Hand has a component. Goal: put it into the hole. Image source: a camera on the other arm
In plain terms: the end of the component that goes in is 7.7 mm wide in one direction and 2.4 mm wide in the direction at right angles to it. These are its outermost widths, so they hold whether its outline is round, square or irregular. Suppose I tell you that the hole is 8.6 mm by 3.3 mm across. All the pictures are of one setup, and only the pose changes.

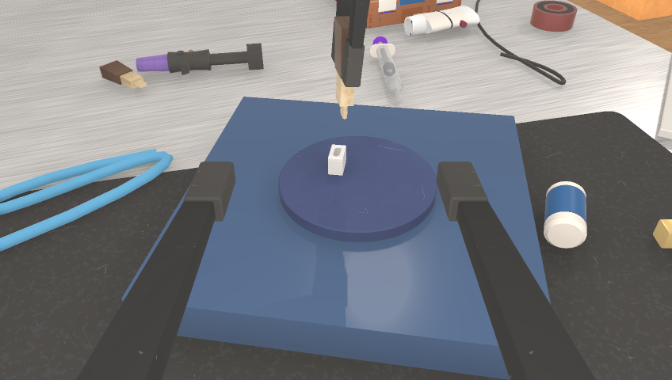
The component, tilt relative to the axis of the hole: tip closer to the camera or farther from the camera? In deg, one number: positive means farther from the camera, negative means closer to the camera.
-3
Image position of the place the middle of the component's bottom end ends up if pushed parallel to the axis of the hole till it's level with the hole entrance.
(343, 151)
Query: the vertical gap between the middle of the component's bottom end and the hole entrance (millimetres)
22.4

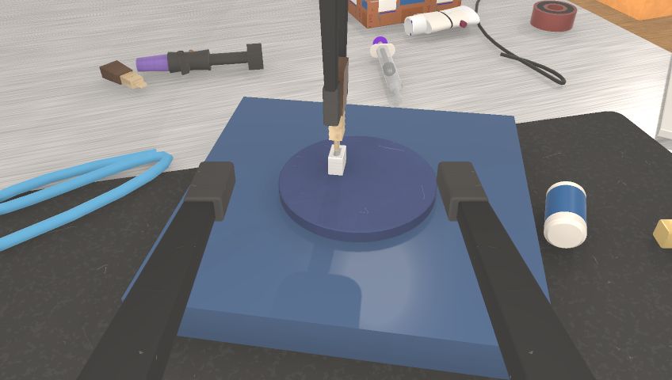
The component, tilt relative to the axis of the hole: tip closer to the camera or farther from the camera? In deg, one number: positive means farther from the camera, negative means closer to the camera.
0
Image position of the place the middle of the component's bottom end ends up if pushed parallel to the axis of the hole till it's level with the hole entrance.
(337, 151)
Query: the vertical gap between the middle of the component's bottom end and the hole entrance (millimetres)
2.2

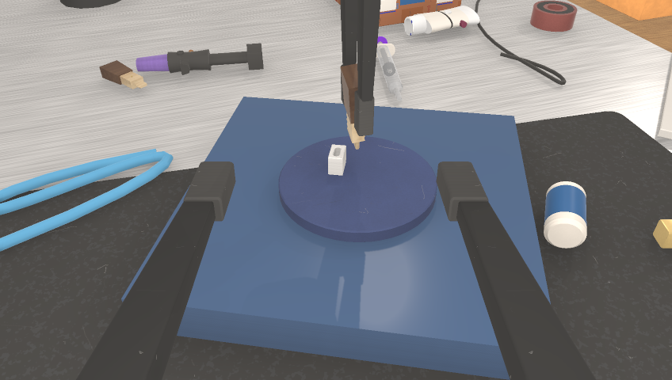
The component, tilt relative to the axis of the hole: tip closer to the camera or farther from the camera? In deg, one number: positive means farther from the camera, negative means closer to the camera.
14
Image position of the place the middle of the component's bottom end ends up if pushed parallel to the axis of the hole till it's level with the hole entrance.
(356, 146)
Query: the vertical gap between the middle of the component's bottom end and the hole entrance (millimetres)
1.1

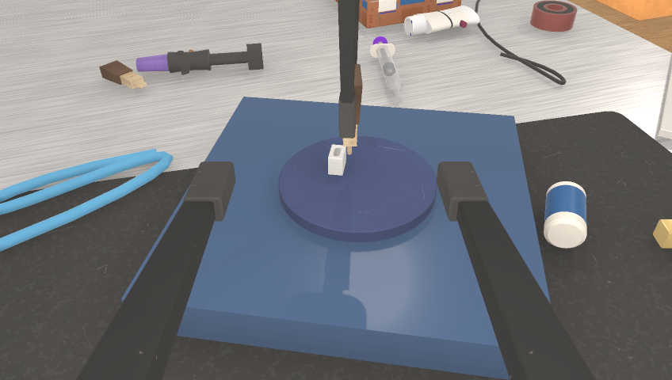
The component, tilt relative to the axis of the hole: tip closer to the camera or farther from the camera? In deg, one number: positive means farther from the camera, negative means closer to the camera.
10
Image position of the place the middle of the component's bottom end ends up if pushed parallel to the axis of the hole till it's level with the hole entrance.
(349, 155)
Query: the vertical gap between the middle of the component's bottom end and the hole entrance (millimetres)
3.2

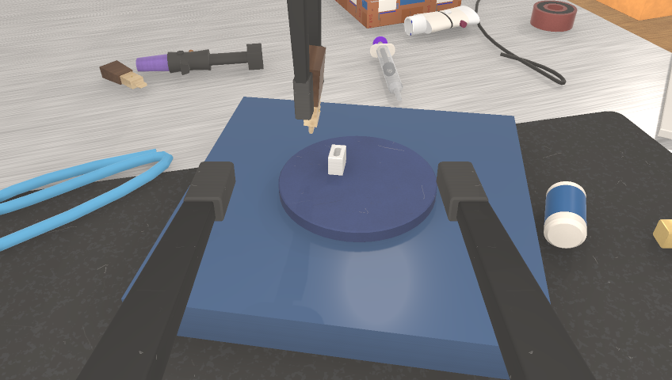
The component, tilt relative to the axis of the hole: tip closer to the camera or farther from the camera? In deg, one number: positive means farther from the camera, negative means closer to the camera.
16
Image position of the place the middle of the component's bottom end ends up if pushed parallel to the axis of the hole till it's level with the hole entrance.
(312, 148)
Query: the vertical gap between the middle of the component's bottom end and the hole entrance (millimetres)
12.7

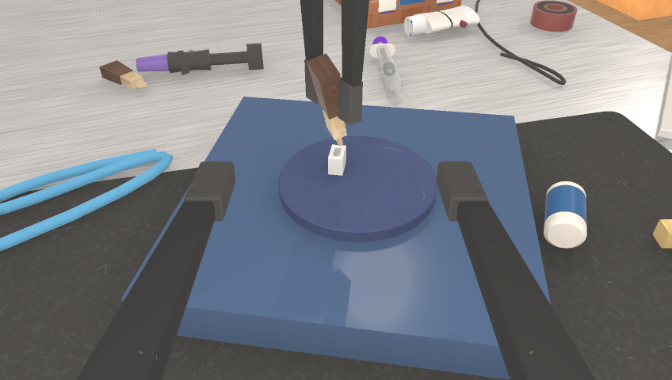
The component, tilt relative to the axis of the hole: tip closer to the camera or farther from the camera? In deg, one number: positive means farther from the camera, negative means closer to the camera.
13
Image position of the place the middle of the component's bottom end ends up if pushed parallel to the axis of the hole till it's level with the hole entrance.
(339, 161)
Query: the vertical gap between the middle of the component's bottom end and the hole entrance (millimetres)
12.1

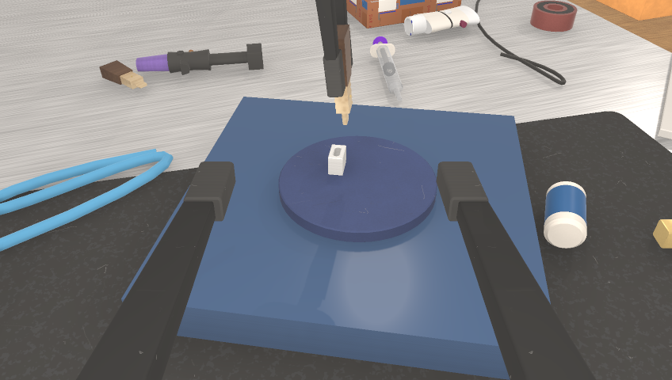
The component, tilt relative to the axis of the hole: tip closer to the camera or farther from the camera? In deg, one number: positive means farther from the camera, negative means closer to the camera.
0
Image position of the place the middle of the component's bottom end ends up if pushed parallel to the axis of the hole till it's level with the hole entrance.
(345, 151)
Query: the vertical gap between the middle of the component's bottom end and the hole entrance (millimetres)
18.7

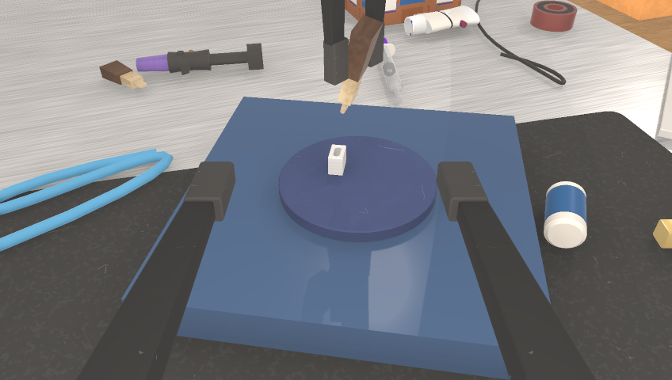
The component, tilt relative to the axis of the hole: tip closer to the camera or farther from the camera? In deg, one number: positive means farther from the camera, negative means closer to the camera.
10
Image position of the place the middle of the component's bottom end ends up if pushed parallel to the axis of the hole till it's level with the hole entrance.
(343, 151)
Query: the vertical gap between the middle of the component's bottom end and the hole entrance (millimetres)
26.1
